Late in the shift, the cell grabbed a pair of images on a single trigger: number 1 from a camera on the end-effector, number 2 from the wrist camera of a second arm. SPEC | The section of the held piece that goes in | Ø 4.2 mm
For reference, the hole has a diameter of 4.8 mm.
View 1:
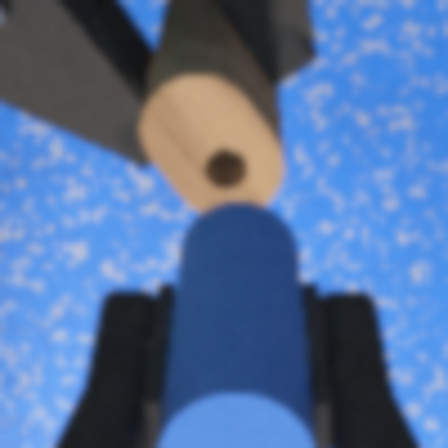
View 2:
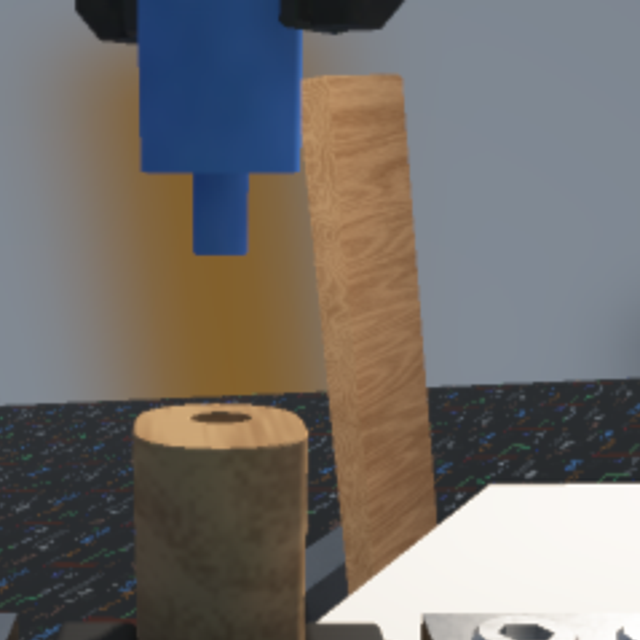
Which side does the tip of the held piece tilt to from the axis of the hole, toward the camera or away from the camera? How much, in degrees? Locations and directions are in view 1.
0.1 degrees away
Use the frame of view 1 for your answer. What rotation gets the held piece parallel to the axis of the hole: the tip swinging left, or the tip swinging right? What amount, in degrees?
0.1 degrees left
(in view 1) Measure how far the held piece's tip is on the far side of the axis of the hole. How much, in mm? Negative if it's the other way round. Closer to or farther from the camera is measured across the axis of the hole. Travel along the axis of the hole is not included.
2.4
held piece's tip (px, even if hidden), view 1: (239, 232)
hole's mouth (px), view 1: (226, 169)
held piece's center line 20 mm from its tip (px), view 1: (238, 320)
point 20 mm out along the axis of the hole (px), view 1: (223, 242)
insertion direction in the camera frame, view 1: [0.06, -0.40, 0.91]
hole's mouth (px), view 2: (220, 417)
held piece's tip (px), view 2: (220, 254)
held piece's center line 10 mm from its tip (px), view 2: (220, 113)
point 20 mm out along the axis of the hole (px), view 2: (220, 142)
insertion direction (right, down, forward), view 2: [0.00, 0.94, 0.34]
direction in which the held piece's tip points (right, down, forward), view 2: [0.00, 0.94, 0.35]
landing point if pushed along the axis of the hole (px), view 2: (220, 411)
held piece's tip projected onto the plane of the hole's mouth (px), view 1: (239, 188)
